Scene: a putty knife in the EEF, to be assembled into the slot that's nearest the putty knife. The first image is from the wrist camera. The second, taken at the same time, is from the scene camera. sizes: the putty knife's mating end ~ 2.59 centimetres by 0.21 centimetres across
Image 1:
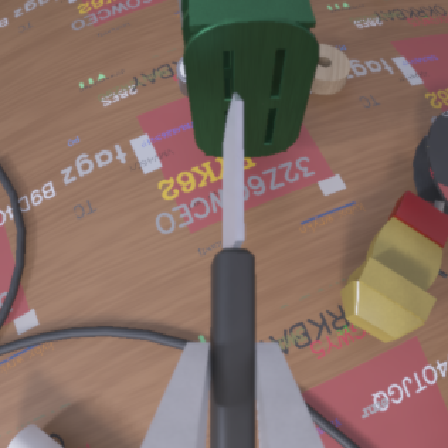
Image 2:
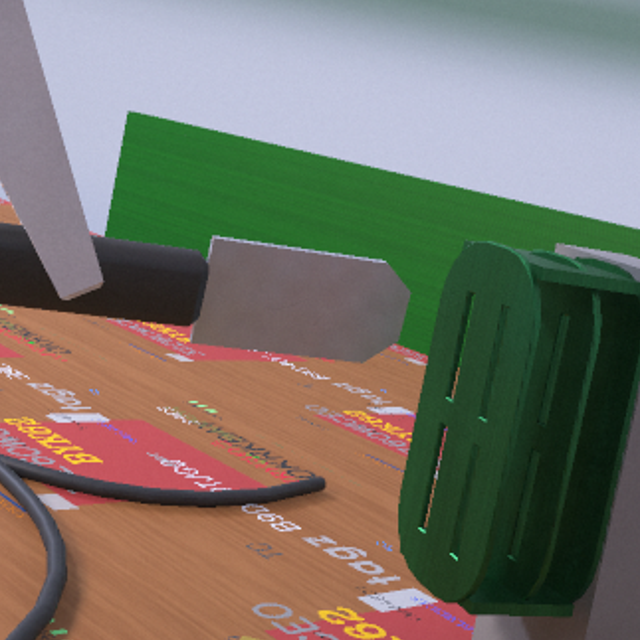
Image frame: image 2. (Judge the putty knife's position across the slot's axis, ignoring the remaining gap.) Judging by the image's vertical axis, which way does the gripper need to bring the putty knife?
Down

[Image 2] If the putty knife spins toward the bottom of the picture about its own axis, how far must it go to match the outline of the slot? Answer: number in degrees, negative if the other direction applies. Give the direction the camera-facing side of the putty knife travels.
-9

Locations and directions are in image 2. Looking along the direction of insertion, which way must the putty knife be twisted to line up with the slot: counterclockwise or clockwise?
counterclockwise

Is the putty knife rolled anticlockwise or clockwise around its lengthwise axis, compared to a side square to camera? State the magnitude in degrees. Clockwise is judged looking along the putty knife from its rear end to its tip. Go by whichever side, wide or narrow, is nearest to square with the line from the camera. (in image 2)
clockwise, 18°
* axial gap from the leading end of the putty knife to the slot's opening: 17 mm
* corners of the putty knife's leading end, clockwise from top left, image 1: (233, 92), (237, 93), (230, 115), (227, 115)
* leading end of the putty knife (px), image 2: (404, 316)
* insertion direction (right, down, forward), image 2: [0.90, 0.15, 0.42]

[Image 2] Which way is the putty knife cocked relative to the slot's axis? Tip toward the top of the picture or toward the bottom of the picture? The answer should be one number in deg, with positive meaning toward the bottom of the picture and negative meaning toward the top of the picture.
0
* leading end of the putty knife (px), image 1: (232, 104)
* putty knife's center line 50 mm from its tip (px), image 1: (232, 251)
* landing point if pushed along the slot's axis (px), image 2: (464, 324)
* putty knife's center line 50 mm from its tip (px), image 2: (205, 290)

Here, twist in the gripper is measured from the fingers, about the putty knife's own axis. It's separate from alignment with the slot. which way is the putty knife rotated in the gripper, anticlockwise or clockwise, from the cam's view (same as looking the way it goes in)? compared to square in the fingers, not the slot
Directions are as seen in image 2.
clockwise
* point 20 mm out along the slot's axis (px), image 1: (233, 121)
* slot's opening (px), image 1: (229, 77)
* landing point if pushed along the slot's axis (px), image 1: (228, 67)
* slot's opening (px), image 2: (460, 345)

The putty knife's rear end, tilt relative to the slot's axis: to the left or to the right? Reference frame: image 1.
left

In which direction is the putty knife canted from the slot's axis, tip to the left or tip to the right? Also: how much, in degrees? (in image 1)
right, 5°
